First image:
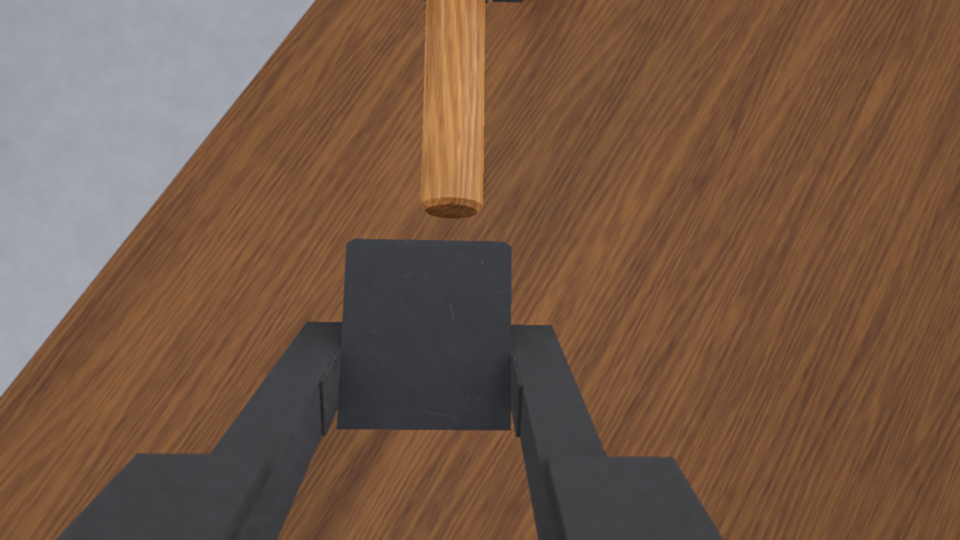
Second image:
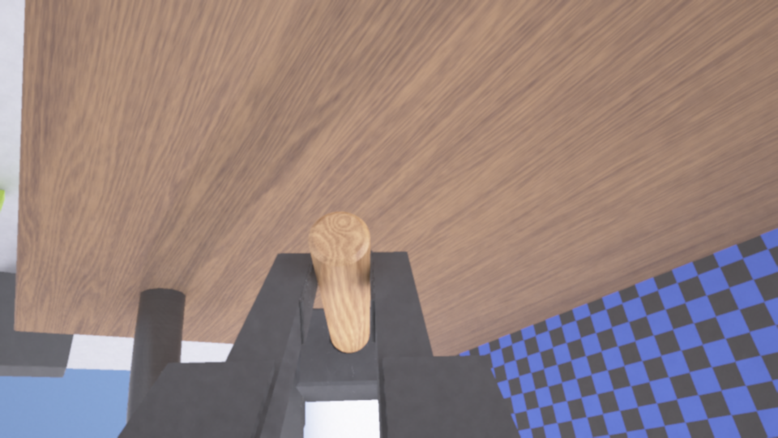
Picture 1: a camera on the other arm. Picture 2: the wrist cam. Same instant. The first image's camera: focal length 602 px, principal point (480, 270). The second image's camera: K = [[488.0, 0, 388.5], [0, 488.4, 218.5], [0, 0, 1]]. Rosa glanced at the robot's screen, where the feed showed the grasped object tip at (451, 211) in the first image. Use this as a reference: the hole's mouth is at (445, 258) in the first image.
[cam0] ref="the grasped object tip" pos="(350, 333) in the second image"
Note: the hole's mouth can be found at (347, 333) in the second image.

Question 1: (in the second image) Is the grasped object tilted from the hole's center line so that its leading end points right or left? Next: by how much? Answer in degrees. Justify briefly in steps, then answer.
Leading end at (350, 333)
50 mm back along its center line: (346, 299)
If it were straight, that would be at (346, 299)
The difference has a component of 0.0 px right
At about 2.41 px/mm, that's 0.0 / 2.41 = 0.0 mm
Its back end leans asin(0.0 / 50) = 0° that way
Answer: 0 degrees
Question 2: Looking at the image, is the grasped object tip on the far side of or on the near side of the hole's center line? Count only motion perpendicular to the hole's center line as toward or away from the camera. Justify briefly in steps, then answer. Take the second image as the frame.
The second image: leading end at (350, 333), hole at (347, 333)
The first image: leading end at (451, 211), hole at (445, 258)
Let g be the gap along the axis, d the offset away from the second image's camera, and s the offset to the right in the second image
s ≈ 1.1 mm
In the second image it looks -0.5 mm out along the axis: 0.28 g + 0.96 d - 0.01 s = -0.5
In the first image it looks 14.6 mm out along the axis: 0.98 g - 0.2 d - 0.02 s = 14.6
Solving: g = 14.0 mm, d = -4.6 mm
Answer: near side
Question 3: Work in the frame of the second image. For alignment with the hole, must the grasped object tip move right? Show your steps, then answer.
Leading end at (350, 333), hole at (347, 333)
Gap along the axis ≈ 14.0 mm
Pushed straight in, it lands at (350, 341)
Its miss has a component of 2.0 px right
Scale that way ≈ 1.89 px/mm
Offset = 2.0 / 1.89 = 1.1 mm
Answer: no
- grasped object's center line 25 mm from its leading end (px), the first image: (453, 136)
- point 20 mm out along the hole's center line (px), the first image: (447, 197)
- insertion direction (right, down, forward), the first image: [-0.01, 0.98, -0.18]
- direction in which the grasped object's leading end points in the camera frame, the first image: [-0.01, 0.98, -0.18]
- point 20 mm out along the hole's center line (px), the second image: (346, 321)
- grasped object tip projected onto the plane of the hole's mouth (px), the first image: (450, 255)
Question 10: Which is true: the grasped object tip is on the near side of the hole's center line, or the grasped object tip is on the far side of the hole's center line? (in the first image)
near side
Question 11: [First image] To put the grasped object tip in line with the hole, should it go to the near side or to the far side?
far side
